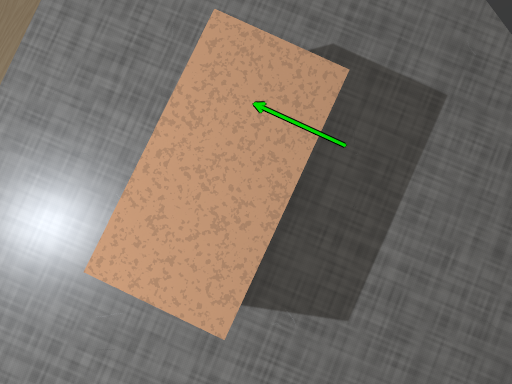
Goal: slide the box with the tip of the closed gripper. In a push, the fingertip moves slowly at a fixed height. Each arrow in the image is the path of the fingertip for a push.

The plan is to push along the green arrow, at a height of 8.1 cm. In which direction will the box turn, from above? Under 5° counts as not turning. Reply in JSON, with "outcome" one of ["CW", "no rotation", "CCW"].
{"outcome": "CCW"}

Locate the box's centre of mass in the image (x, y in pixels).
(225, 178)
